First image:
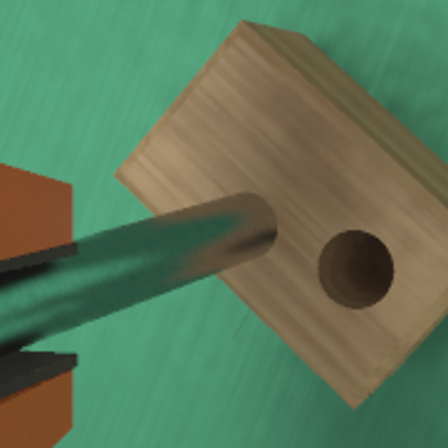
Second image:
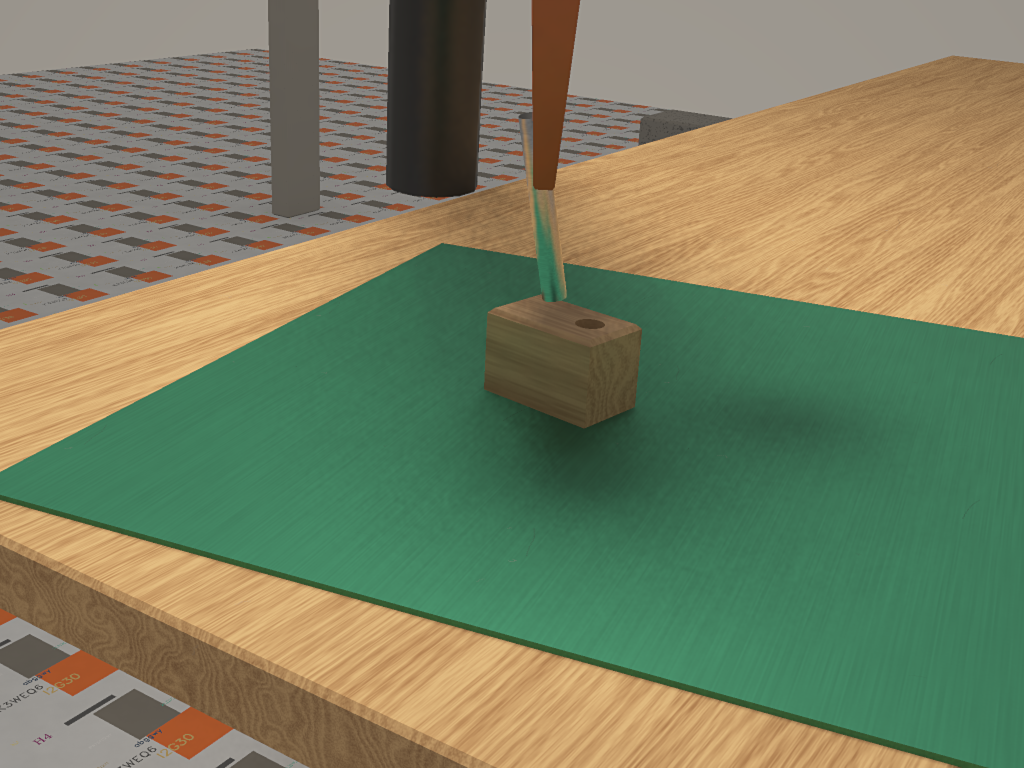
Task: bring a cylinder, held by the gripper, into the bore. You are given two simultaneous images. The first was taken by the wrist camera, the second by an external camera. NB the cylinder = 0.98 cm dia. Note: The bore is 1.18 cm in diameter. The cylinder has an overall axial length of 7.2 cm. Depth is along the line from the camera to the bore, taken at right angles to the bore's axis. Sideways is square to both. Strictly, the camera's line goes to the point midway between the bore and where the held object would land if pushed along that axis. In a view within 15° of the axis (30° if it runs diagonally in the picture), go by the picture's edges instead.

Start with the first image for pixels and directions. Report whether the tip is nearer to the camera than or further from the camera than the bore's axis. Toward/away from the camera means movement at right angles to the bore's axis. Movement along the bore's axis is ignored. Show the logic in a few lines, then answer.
The first image: tip at (247, 225), bore at (355, 269)
The second image: tip at (554, 297), bore at (589, 323)
Let g be the gap along the axis, d the offset away from the first image's camera, and s the offset downward in the first image
s ≈ -11.5 mm
In the first image it looks 11.2 mm out along the axis: 0.27 g + 0.96 d + 0.11 s = 11.2
In the second image it looks 9.4 mm out along the axis: 0.95 g - 0.13 d - 0.29 s = 9.4
Solving: g = 7.9 mm, d = 10.8 mm
So: Further
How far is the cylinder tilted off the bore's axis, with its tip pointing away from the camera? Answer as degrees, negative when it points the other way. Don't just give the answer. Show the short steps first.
If it were straight, the cylinder would be seen about 20° from end-on
It's seen about 31° from end-on
Its rear end leans 31 - 20 = 11° further from the camera, so its tip points nearer to the camera
So: -11
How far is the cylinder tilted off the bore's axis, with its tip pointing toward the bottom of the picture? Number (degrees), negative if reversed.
-1
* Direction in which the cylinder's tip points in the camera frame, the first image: [0.40, -0.08, 0.91]
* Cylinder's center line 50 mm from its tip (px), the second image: (538, 173)
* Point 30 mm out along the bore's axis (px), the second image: (595, 248)
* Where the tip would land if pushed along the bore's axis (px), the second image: (553, 316)
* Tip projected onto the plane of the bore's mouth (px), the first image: (265, 220)
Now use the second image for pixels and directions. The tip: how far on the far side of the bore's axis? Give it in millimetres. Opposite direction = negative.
6.1
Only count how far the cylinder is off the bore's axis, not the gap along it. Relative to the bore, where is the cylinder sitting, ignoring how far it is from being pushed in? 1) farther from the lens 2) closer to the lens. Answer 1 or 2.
1
